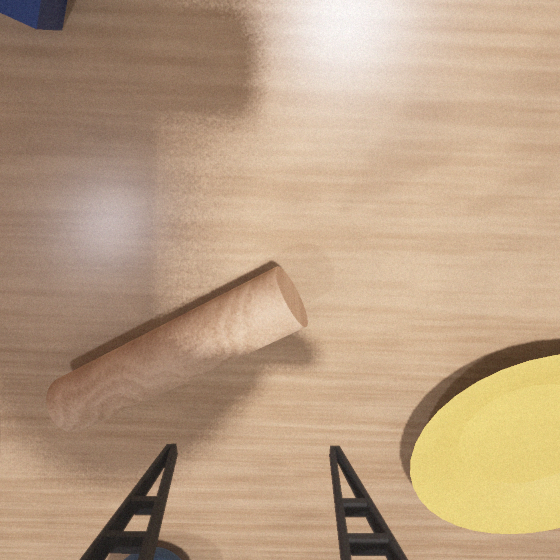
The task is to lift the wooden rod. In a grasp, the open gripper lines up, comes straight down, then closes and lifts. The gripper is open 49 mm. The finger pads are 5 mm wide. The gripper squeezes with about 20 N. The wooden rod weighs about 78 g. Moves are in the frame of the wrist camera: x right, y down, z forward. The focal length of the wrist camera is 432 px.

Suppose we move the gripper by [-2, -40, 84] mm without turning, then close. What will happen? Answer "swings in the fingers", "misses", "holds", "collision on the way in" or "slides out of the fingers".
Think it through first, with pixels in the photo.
Open fingertips: [212, 307] and [307, 308]
Their height above the table: 14 mm
Way in: a finger hits the wooden rod at [208, 327].
Answer: collision on the way in

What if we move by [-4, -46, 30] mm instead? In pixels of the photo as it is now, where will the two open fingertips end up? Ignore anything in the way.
[186, 301] and [311, 302]

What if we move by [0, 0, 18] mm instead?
[188, 429] and [324, 431]

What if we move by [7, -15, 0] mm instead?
[198, 402] and [350, 403]

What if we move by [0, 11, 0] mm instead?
[176, 483] and [329, 485]
